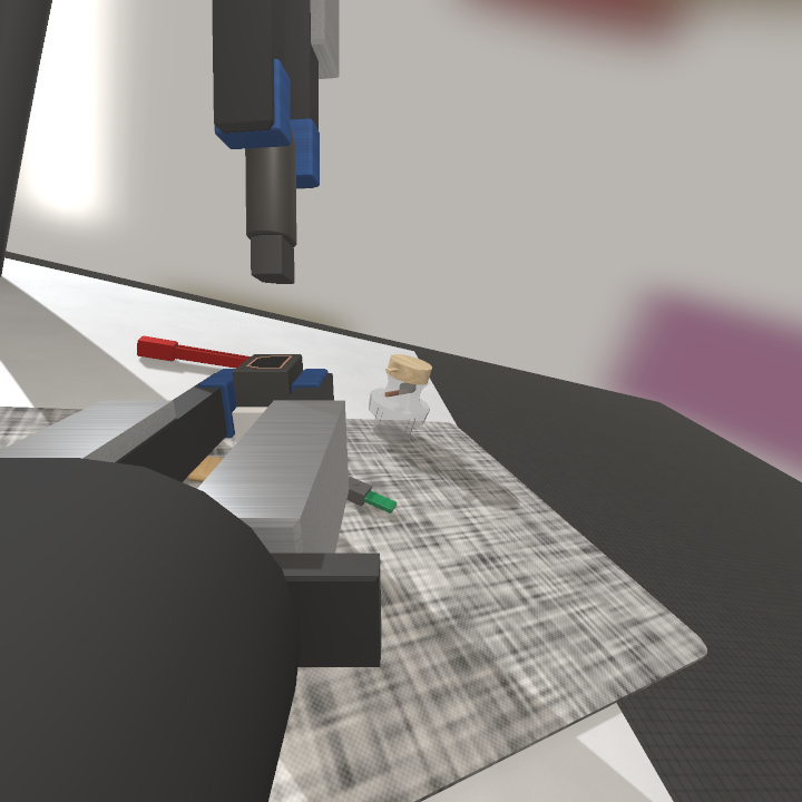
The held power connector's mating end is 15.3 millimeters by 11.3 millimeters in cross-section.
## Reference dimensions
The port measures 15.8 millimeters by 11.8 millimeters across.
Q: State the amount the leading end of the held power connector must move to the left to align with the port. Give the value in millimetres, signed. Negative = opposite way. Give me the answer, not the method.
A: 4.3

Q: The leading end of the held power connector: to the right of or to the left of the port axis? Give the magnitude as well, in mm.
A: Right, 4.3 mm

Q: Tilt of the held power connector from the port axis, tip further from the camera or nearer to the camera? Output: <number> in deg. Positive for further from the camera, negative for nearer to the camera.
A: -16

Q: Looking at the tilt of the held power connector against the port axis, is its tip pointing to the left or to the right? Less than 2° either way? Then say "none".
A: Left

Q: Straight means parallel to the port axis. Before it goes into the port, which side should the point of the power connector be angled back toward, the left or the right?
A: It should be angled back toward the right.
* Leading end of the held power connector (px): (272, 279)
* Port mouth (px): (269, 361)
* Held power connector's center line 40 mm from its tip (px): (271, 162)
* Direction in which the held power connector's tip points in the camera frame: [-0.01, 1.00, 0.06]
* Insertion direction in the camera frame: [0.00, 0.94, 0.35]
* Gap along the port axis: 30.3 mm
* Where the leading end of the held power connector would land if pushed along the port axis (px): (281, 362)
